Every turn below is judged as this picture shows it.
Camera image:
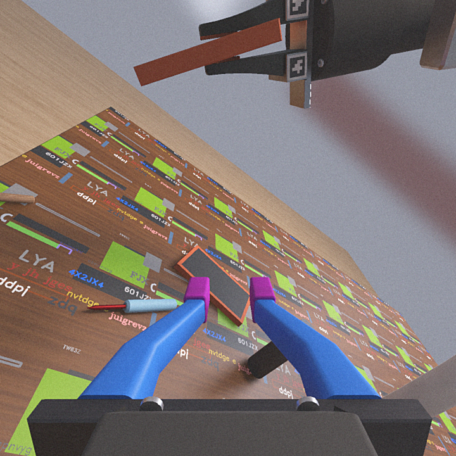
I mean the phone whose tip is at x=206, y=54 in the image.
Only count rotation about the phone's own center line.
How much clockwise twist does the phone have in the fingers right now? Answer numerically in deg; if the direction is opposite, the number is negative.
-8
